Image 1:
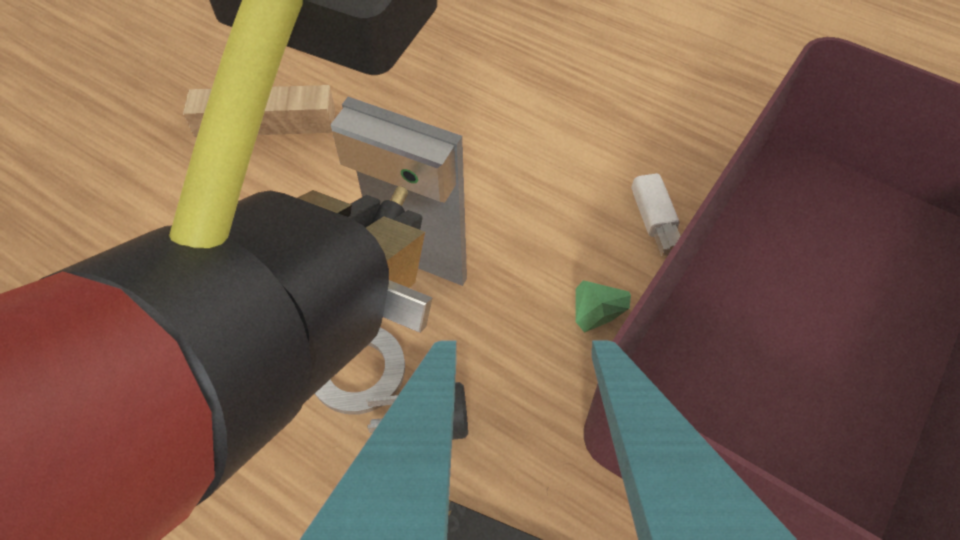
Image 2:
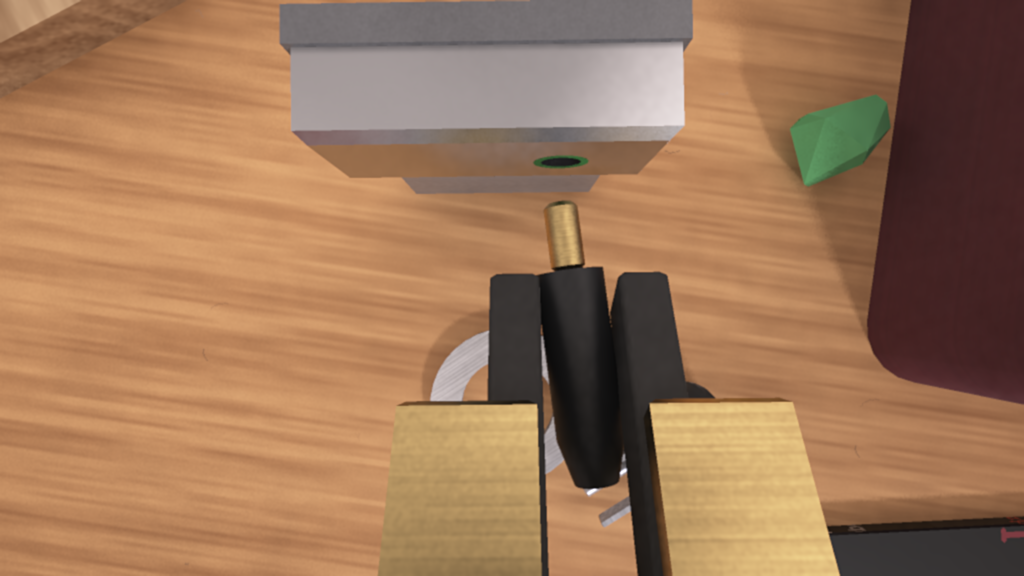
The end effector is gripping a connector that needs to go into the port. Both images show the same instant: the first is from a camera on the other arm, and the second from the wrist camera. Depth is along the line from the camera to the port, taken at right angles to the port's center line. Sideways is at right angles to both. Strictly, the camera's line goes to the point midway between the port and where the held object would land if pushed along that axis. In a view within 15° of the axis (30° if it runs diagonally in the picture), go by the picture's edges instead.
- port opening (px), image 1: (409, 176)
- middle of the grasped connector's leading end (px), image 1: (402, 189)
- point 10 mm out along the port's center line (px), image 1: (398, 193)
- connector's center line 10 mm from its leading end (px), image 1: (394, 207)
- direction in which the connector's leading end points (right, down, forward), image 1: [0.31, -0.79, 0.53]
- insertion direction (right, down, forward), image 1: [0.42, -0.76, 0.49]
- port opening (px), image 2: (560, 162)
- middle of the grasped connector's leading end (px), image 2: (559, 203)
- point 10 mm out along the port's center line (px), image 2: (561, 225)
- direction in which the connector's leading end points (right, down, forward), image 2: [-0.13, -0.99, 0.04]
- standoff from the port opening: 6.1 mm
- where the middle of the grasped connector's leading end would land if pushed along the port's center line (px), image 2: (559, 165)
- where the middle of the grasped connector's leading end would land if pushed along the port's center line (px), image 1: (409, 179)
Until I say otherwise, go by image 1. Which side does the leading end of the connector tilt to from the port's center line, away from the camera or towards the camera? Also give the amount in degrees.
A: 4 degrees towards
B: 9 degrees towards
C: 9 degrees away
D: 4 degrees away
D
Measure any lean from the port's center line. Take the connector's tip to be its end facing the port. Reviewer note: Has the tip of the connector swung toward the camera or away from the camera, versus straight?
The tip has swung 4° away from the camera.
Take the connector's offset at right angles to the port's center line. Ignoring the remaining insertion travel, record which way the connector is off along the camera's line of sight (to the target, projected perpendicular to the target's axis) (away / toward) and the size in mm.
Away, 1.9 mm
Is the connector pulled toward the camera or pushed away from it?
pushed
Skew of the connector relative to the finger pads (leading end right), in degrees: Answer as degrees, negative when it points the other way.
-7
